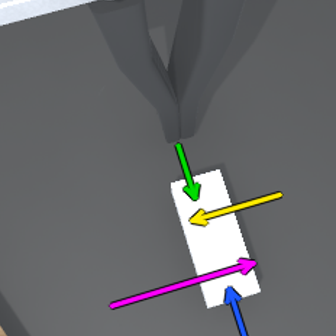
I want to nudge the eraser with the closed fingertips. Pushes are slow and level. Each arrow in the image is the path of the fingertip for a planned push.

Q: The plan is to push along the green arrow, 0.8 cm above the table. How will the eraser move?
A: It slides along with almost no turn.
